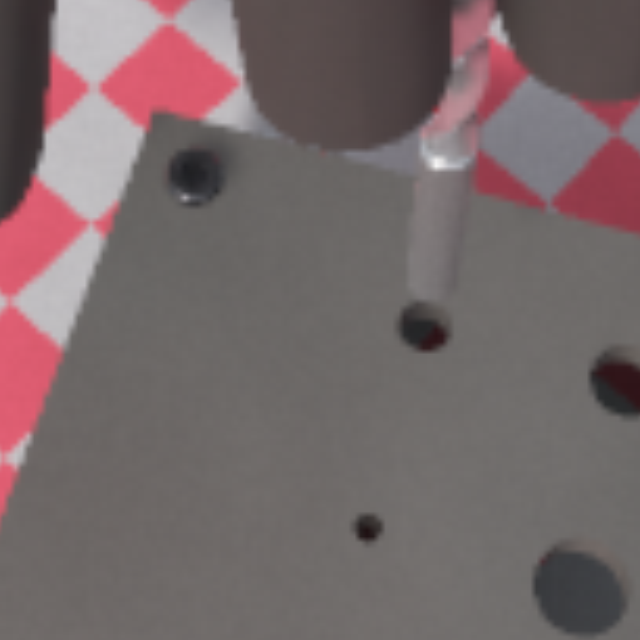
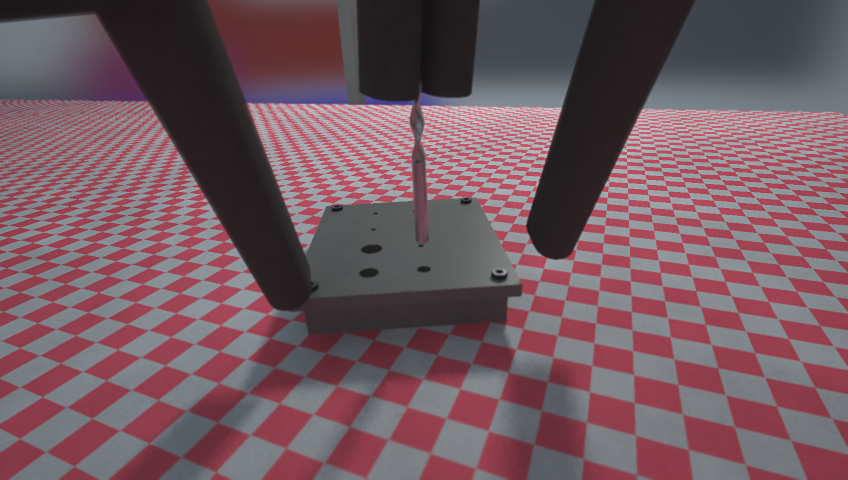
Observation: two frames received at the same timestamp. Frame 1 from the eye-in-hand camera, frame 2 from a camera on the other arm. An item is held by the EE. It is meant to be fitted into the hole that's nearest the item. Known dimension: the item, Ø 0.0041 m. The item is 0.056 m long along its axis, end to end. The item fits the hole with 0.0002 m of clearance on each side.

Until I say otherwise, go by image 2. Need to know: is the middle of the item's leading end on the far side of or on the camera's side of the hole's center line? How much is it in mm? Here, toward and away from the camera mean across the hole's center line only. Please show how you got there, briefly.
Image 2: lower end at (422, 241), hole at (423, 269)
Image 1: lower end at (432, 280), hole at (425, 325)
Let g be the gap along the axis, d the offset away from image 2's camera, and s the offset to the right in image 2
s ≈ -0.1 mm
In image 2 it looks 8.5 mm out along the axis: 0.88 g + 0.48 d = 8.5
In image 1 it looks 3.5 mm out along the axis: 0.36 g - 0.92 d + 0.17 s = 3.5
Solving: g = 9.7 mm, d = 0.0 mm
Final answer: 0.0 mm
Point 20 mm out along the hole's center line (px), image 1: (436, 228)
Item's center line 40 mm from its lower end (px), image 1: (462, 36)
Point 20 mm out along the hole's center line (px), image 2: (421, 209)
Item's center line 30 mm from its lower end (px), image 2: (417, 141)
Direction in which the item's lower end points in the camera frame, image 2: [0.04, 0.91, 0.42]
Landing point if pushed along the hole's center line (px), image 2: (423, 269)
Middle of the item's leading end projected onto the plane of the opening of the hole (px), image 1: (427, 324)

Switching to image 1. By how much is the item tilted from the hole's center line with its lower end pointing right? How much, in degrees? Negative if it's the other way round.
0

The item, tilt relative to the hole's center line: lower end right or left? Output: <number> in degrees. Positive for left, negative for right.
0
